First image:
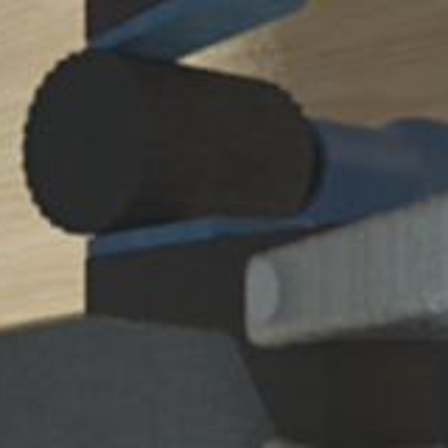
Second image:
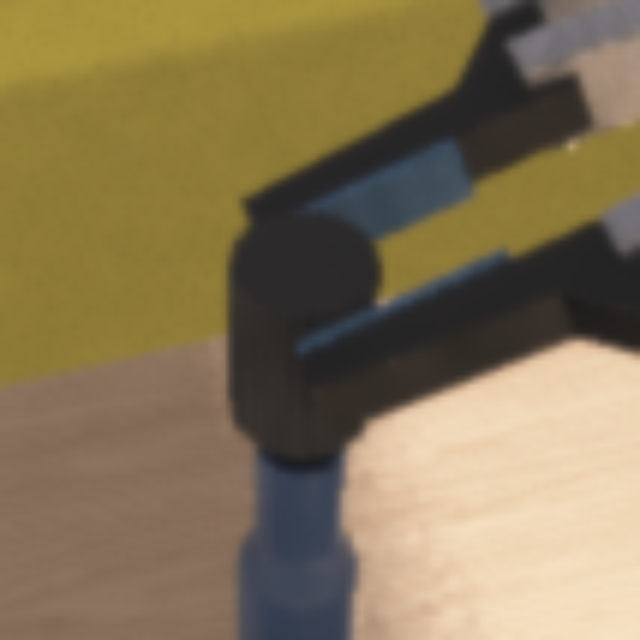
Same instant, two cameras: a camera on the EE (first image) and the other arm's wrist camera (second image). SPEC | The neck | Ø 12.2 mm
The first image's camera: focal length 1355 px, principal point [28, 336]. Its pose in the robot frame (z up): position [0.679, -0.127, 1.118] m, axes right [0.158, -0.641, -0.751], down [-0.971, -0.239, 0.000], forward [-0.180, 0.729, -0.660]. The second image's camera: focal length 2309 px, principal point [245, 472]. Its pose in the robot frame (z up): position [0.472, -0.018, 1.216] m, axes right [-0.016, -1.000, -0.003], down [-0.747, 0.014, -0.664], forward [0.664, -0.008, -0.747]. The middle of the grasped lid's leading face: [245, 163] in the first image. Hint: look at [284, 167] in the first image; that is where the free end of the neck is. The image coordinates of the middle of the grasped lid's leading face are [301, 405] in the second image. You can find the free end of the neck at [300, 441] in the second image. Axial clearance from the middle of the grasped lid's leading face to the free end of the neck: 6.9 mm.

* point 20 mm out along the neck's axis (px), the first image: [164, 151]
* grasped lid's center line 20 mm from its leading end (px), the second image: [304, 292]
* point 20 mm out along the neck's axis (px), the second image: [303, 331]
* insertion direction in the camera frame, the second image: [0.00, 0.66, 0.75]
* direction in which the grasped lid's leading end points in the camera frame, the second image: [0.00, 0.66, 0.75]
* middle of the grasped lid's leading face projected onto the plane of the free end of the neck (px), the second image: [300, 441]
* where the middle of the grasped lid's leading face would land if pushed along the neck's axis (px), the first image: [284, 168]
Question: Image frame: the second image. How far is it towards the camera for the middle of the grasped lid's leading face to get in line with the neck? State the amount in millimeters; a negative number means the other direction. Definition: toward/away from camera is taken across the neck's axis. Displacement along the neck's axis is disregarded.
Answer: -0.1
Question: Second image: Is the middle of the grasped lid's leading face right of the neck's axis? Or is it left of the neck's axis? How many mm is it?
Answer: 0.0 mm
